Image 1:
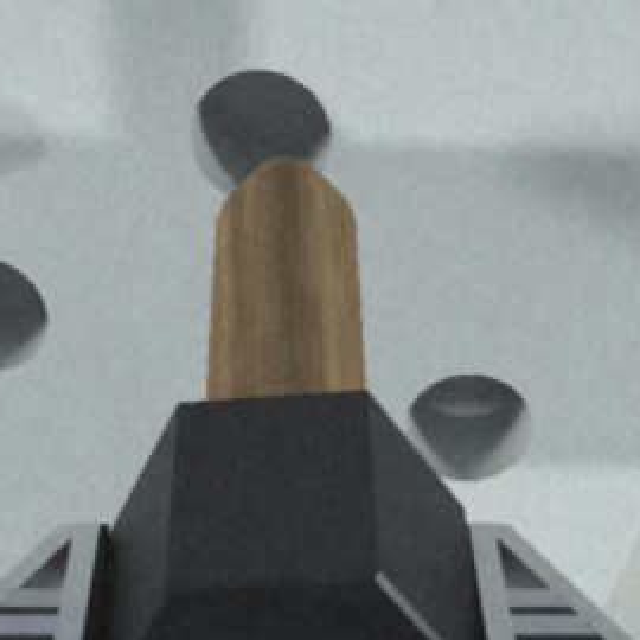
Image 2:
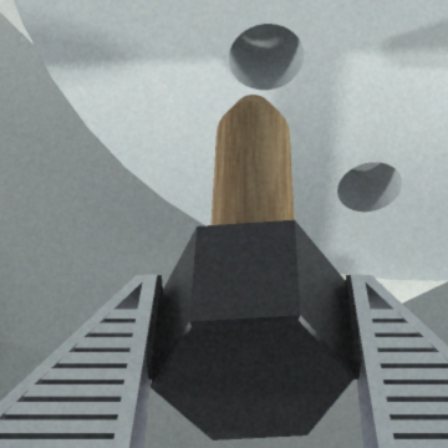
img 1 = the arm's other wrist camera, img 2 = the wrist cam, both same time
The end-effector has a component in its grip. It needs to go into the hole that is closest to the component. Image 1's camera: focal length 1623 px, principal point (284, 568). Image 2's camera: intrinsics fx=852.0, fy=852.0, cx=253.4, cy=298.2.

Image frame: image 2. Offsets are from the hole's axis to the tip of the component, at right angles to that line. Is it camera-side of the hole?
No.
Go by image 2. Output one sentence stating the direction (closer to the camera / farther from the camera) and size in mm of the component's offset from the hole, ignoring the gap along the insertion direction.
The component is 1.3 mm farther from the camera.
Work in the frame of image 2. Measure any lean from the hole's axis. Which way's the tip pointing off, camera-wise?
Away from the camera.
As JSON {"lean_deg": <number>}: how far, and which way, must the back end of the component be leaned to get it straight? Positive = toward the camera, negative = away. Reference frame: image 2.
{"lean_deg": -6}
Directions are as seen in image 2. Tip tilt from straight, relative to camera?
6° away from the camera.
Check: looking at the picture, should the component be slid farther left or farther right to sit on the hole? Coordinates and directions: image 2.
Farther right
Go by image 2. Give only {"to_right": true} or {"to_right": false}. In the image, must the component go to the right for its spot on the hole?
{"to_right": true}
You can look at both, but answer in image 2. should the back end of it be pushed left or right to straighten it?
right
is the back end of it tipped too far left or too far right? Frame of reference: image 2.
left
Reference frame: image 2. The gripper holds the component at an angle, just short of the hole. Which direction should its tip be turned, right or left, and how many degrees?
Left, 4 degrees
